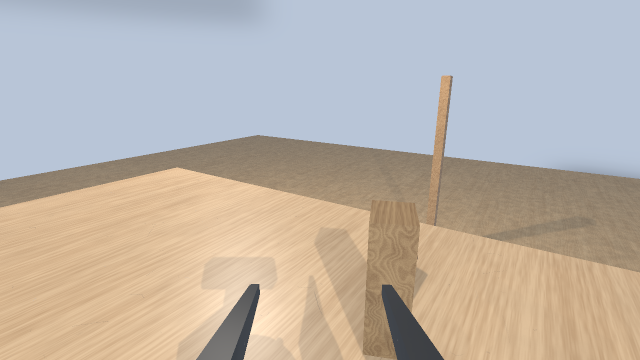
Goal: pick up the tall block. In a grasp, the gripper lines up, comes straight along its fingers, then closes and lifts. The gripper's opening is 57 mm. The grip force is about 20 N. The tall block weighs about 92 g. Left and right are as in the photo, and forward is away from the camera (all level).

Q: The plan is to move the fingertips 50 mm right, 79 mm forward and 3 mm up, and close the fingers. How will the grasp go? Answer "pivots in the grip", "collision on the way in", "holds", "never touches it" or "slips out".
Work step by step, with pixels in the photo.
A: Open fingertips: (350, 216) and (432, 217)
Their height above the table: 107 mm
Way in: clear.
The fingers overlap it by 19 mm from their tips.
Width at the pads: 35 mm
Once gripped, the pads press on it about 5° from head-on.
Weight: about 92 g
Center of mass: (388, 278)
The pads can hold that.
Answer: holds
